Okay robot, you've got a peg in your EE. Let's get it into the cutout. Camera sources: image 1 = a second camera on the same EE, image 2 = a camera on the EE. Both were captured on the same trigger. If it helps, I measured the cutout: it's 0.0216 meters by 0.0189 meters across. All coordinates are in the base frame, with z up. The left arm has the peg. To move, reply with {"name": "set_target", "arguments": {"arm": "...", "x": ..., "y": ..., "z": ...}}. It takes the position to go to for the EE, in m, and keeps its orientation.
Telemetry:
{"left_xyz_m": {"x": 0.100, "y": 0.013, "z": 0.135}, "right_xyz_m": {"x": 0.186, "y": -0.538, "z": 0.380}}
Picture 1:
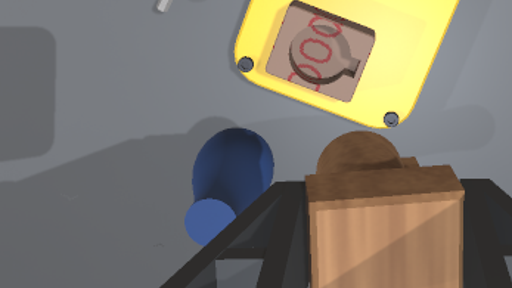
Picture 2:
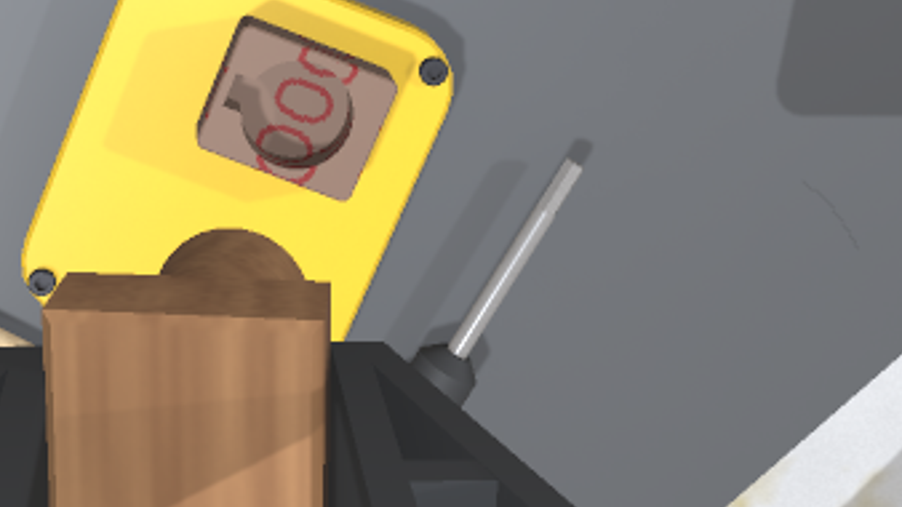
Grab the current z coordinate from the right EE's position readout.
0.380 m
